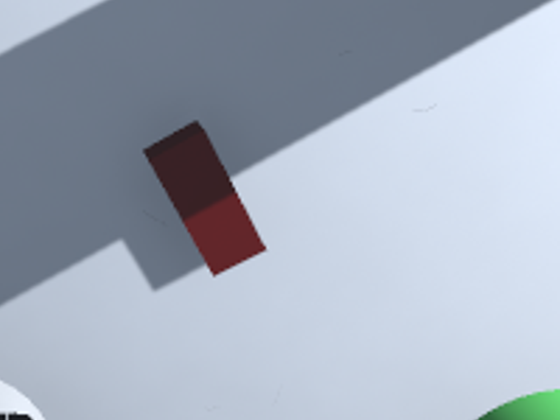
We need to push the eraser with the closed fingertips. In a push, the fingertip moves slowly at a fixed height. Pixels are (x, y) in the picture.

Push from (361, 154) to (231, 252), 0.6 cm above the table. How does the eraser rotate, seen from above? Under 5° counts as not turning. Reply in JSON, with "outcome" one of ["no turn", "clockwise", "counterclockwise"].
{"outcome": "clockwise"}
